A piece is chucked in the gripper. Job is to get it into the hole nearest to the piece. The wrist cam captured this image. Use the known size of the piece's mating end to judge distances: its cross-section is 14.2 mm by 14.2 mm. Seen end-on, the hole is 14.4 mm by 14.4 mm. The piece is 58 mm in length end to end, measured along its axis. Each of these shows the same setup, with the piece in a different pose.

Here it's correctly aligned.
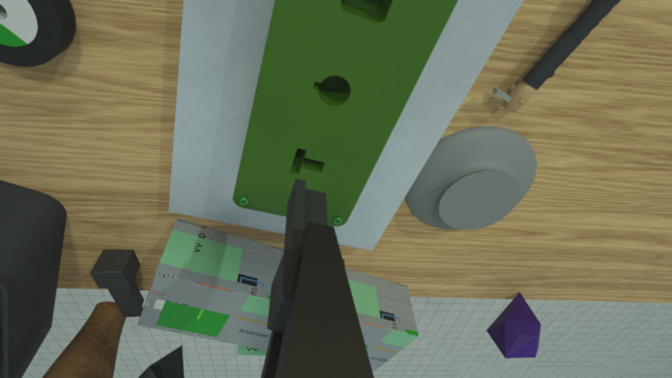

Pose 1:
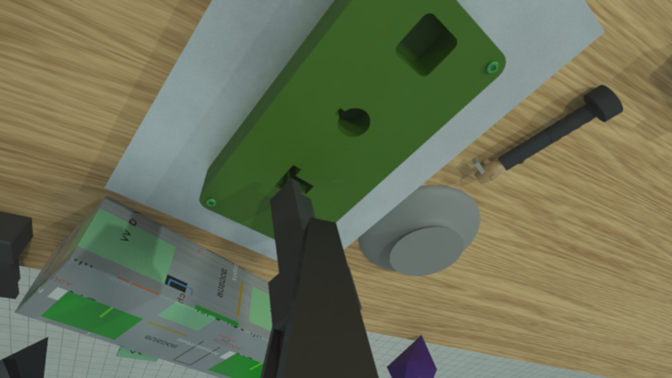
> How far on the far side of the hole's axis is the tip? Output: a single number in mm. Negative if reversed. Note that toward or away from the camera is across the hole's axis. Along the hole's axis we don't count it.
-0.9
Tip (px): [293, 194]

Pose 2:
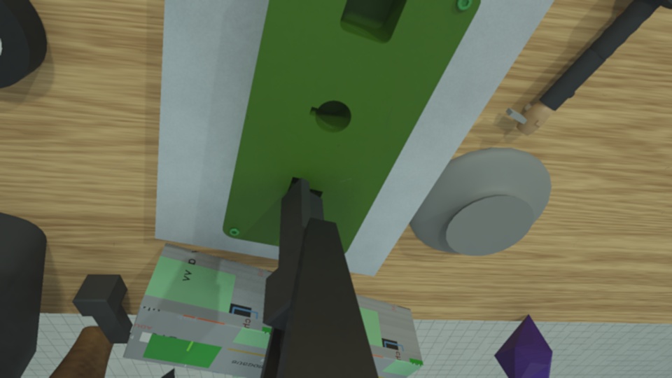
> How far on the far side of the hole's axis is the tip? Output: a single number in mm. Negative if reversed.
0.1
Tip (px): [304, 194]

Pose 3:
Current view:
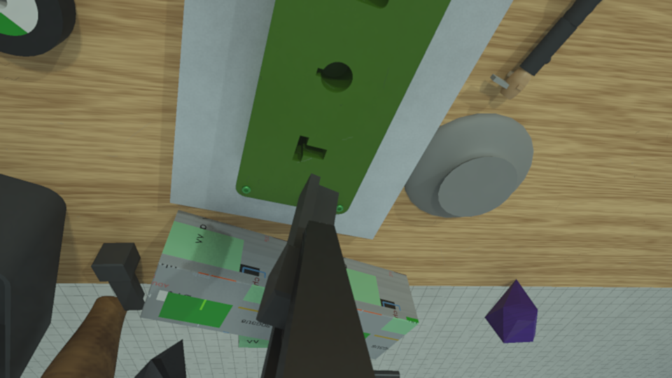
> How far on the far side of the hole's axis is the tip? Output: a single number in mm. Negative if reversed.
1.2
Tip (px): [321, 189]

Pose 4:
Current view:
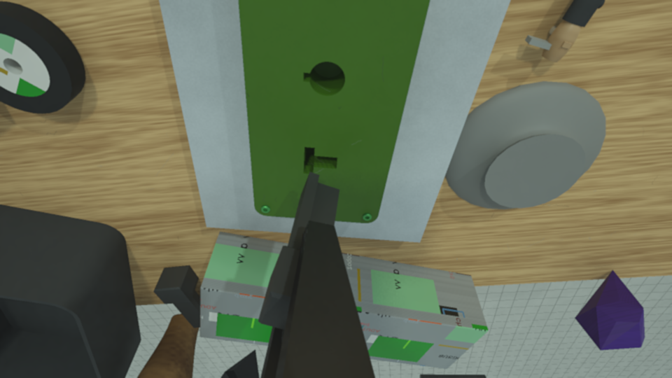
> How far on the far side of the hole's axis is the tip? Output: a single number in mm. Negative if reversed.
4.1
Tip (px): [321, 187]

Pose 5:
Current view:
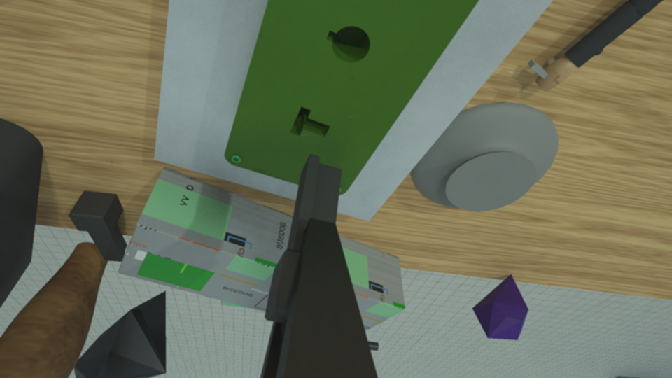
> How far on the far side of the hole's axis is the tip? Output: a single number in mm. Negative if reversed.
5.5
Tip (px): [322, 167]

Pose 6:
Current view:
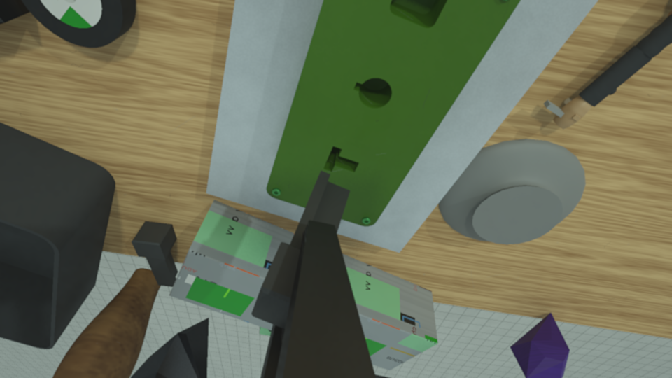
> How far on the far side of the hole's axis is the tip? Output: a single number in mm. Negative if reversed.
-4.3
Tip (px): [332, 187]

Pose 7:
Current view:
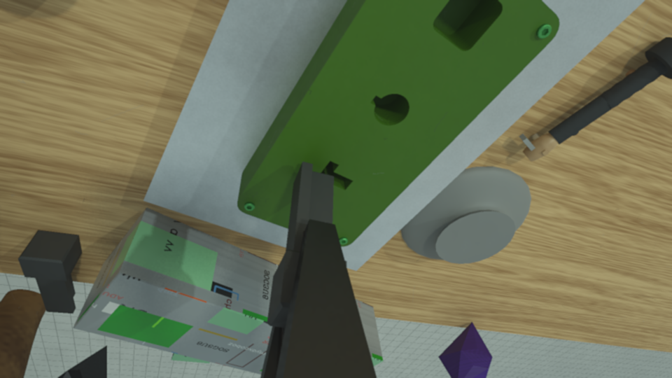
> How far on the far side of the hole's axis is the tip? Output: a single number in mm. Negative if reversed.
-6.0
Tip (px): [314, 175]
